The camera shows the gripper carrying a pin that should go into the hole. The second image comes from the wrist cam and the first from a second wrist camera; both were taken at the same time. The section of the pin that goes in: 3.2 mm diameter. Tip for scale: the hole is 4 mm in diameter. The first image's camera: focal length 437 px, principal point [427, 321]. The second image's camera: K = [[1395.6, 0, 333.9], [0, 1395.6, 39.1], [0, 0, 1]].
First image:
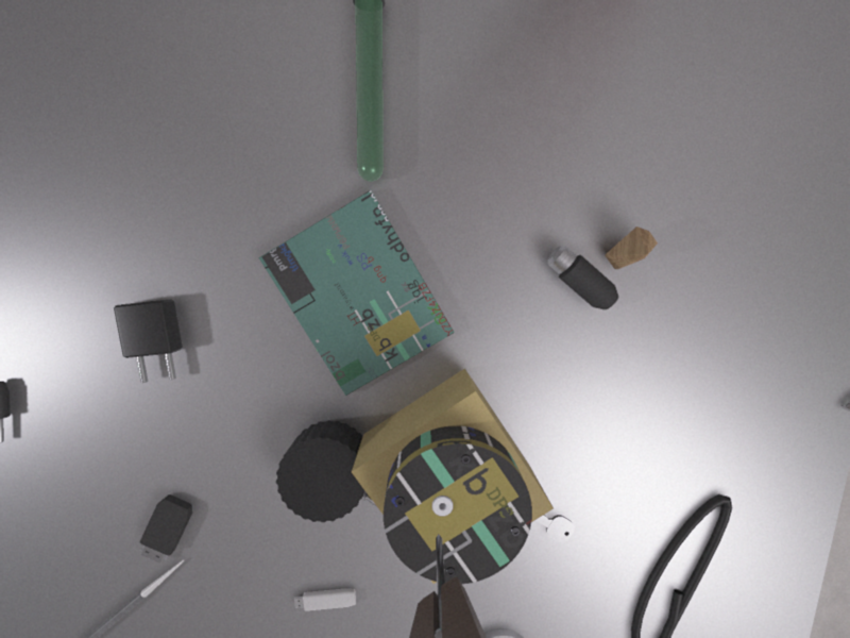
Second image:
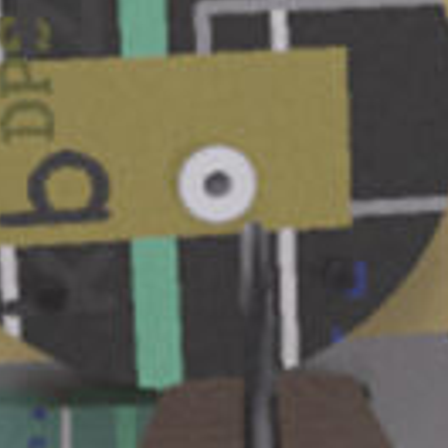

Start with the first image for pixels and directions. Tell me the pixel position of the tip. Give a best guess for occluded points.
[438, 534]

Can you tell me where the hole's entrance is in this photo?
[442, 506]

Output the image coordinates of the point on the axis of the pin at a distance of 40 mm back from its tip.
[441, 585]

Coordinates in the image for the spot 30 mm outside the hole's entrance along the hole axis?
[446, 542]

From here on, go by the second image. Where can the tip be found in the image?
[253, 220]

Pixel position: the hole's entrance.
[217, 185]

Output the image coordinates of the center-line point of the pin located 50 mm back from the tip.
[261, 423]

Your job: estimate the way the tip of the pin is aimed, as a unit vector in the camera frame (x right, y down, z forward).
[-0.07, -0.24, 0.97]

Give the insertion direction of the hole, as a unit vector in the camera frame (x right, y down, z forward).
[-0.12, -0.13, 0.98]

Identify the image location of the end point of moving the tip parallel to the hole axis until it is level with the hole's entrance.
[243, 183]

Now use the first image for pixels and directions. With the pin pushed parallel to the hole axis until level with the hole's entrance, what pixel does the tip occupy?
[436, 510]

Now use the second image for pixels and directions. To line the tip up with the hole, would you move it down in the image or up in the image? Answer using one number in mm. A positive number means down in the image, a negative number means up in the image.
0.3

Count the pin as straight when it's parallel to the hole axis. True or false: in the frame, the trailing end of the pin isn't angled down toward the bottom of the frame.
False

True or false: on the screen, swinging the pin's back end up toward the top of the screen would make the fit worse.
False

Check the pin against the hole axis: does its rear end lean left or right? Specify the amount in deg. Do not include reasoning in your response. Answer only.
left, 3°

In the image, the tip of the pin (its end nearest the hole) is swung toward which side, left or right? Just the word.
right
